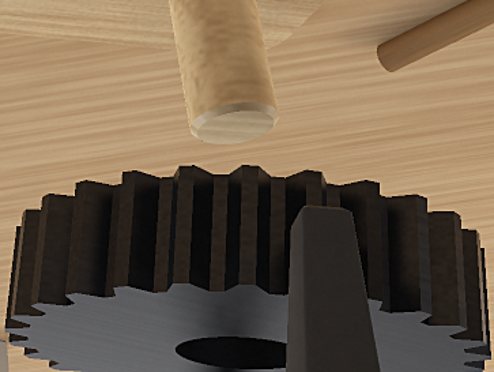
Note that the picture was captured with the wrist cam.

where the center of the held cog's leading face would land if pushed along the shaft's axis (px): [216, 95]
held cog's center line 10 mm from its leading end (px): [241, 345]
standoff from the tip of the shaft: 18.6 mm
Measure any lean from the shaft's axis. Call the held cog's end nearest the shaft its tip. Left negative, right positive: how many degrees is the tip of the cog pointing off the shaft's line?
11°
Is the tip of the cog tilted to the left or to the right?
The tip is tilted to the right.
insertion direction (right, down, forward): [-0.12, -0.88, 0.46]
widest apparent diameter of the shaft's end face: 78 px
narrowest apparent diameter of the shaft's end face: 31 px
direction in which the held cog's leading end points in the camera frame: [0.08, -0.89, 0.44]
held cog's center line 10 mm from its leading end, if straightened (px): [261, 345]
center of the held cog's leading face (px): [244, 252]
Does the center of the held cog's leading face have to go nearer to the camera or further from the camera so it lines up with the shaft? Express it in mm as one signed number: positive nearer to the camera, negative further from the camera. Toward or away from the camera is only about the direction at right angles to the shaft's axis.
-9.9
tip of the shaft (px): [235, 128]
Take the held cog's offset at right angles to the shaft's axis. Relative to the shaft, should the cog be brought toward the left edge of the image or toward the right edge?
It should be brought toward the right edge.
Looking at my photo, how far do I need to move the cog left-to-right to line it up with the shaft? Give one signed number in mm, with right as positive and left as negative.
+1.5 mm
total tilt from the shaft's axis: 11°
